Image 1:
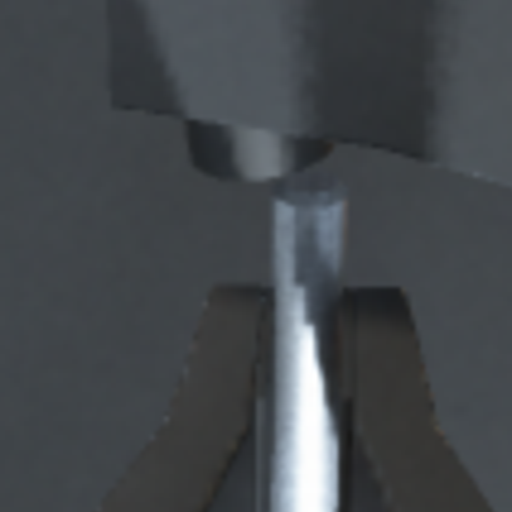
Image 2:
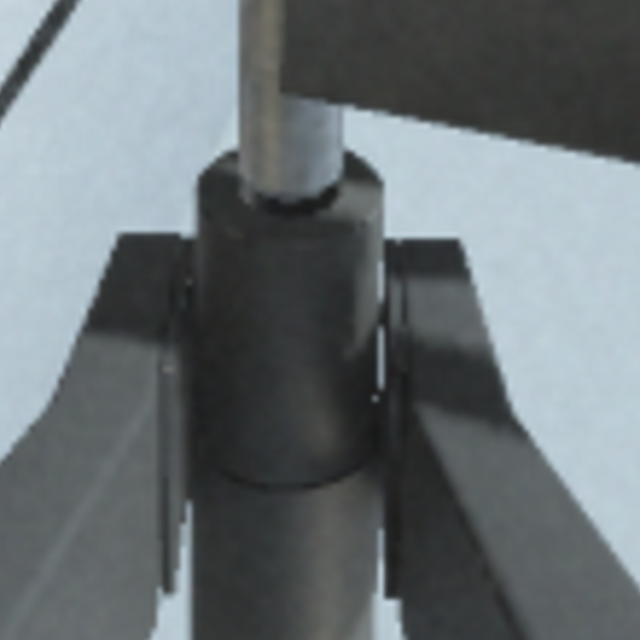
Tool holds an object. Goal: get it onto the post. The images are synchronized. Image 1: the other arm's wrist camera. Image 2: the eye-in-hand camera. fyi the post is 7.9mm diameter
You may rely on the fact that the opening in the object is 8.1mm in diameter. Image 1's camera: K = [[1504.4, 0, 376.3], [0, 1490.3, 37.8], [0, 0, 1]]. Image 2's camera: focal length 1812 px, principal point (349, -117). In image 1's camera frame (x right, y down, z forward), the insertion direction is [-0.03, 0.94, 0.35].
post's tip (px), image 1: (311, 180)
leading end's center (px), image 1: (264, 150)
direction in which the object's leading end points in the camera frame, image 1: [0.11, 0.94, 0.32]
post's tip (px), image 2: (289, 183)
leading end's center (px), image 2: (290, 187)
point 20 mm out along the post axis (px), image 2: (285, 415)
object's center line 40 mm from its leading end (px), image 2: (283, 567)
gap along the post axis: 0.27 cm
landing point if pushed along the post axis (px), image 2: (290, 155)
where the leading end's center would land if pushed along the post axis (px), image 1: (264, 174)
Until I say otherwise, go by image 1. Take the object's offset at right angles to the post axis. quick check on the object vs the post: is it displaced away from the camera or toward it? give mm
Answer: away from the camera, 1.4 mm
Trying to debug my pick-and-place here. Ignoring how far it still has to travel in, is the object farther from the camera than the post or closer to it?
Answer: Farther
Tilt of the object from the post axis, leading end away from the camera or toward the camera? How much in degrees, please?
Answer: toward, 2 degrees
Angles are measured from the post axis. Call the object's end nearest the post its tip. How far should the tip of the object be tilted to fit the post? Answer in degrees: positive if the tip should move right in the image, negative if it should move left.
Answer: -8°
